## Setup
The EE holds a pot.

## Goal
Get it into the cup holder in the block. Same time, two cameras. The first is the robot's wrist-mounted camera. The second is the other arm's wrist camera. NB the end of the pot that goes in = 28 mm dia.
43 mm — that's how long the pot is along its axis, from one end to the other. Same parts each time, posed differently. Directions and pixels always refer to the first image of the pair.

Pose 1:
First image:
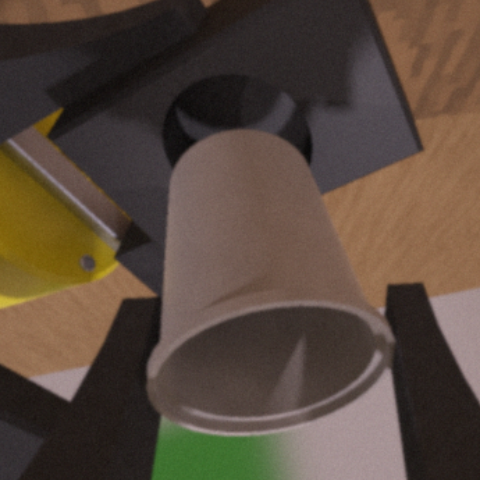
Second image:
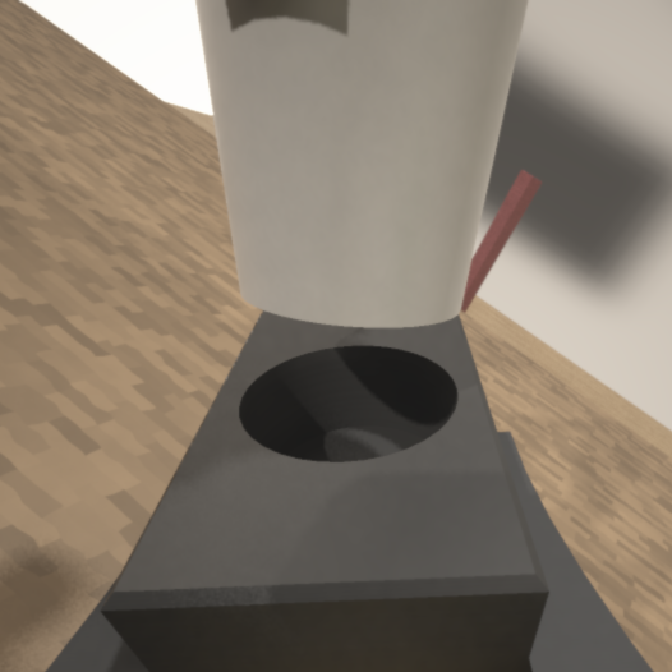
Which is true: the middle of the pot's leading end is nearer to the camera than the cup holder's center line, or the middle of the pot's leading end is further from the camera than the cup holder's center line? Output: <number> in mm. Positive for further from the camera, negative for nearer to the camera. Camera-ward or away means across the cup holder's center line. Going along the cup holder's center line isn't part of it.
1
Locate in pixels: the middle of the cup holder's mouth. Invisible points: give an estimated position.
(238, 148)
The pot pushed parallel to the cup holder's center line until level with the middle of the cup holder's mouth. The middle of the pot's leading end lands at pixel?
(247, 153)

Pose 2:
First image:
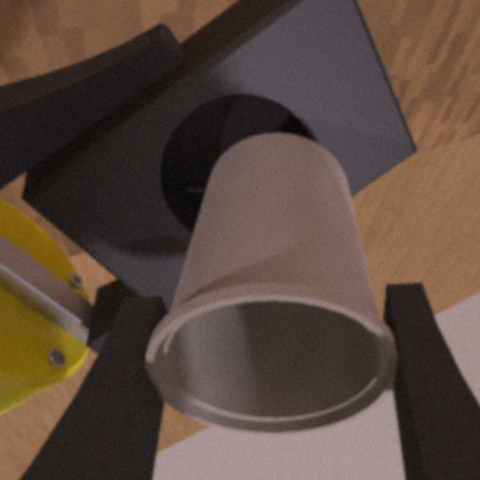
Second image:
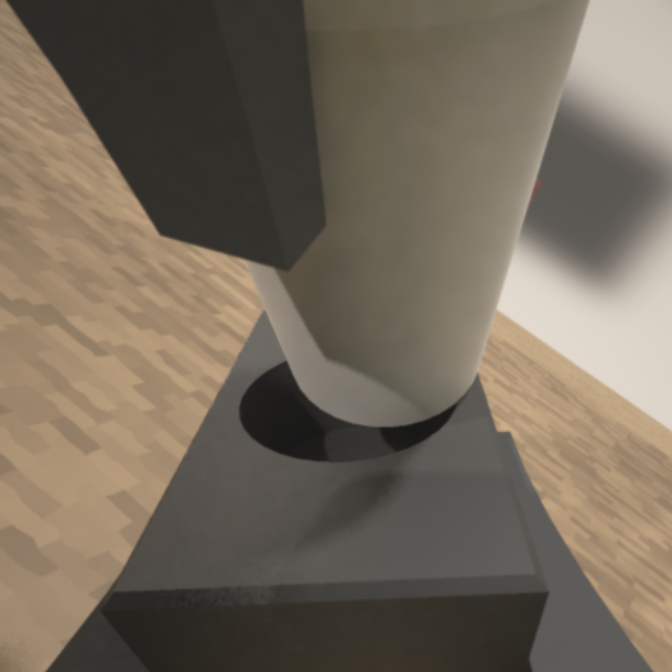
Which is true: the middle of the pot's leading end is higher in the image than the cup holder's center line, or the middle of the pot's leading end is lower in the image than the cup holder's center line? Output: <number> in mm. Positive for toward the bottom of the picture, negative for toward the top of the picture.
3
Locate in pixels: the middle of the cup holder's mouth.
(242, 176)
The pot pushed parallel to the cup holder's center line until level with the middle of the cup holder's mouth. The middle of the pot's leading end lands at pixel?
(272, 186)

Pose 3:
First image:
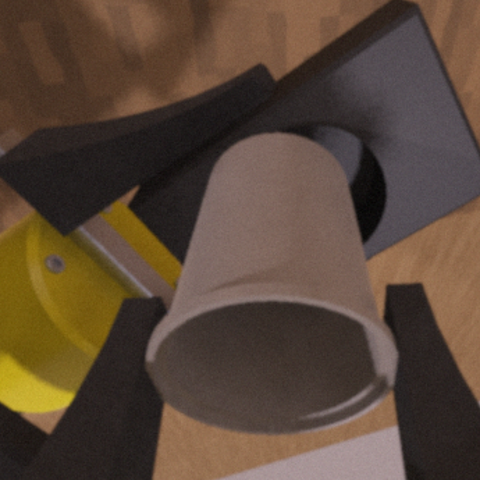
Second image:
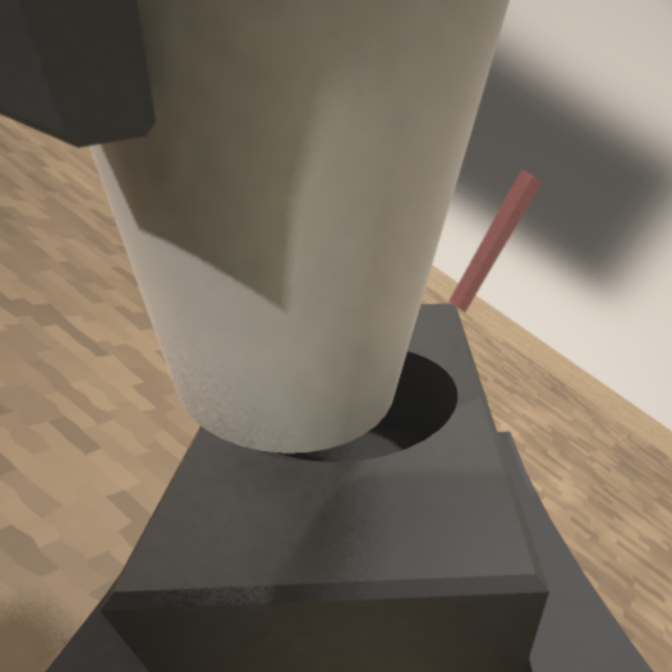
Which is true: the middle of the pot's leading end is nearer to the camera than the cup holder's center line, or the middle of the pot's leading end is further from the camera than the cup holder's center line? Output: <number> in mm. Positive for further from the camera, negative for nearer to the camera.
-4
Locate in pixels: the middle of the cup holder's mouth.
(314, 200)
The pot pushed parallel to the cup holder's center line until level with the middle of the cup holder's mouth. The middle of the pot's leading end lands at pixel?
(279, 185)

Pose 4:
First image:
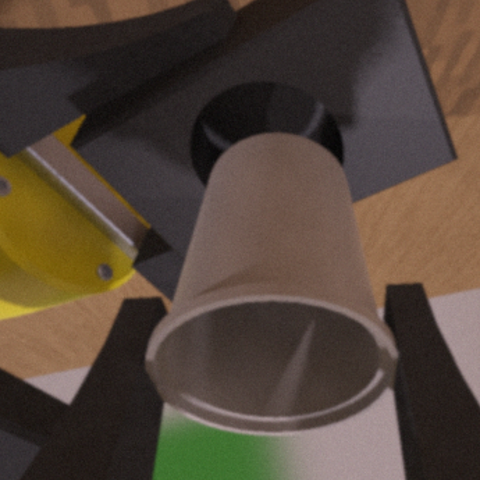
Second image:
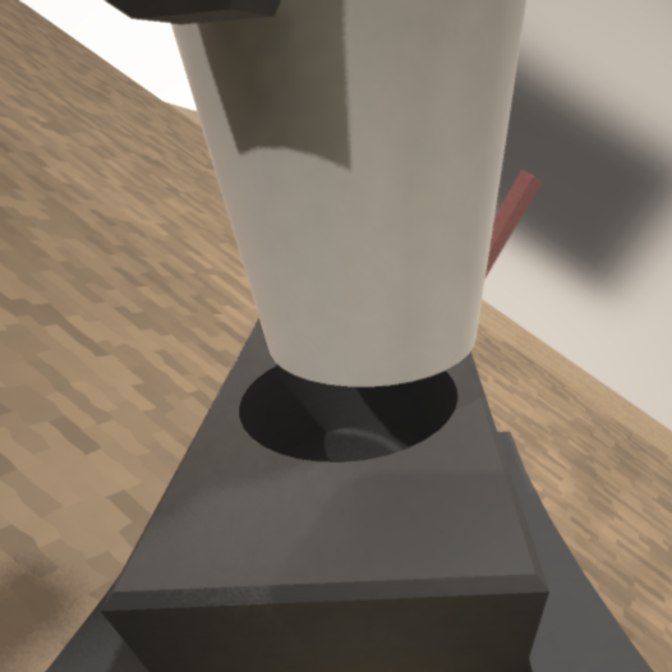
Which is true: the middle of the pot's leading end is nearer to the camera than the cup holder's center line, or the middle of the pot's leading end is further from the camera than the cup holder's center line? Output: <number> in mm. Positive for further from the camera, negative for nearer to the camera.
3
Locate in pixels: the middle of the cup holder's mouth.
(268, 157)
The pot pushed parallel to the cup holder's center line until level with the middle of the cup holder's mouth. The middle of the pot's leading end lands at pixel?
(280, 171)

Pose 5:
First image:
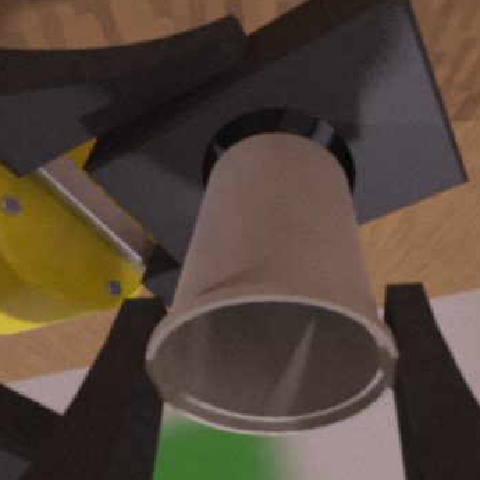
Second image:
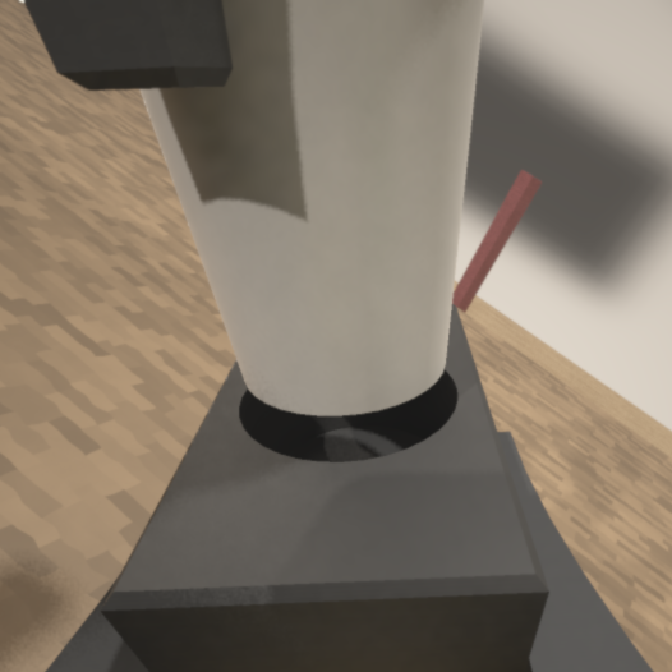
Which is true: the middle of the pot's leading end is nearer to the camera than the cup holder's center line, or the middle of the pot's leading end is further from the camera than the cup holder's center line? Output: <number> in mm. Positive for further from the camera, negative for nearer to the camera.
0
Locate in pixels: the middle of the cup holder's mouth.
(279, 180)
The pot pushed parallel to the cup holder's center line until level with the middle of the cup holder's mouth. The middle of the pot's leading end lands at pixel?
(279, 180)
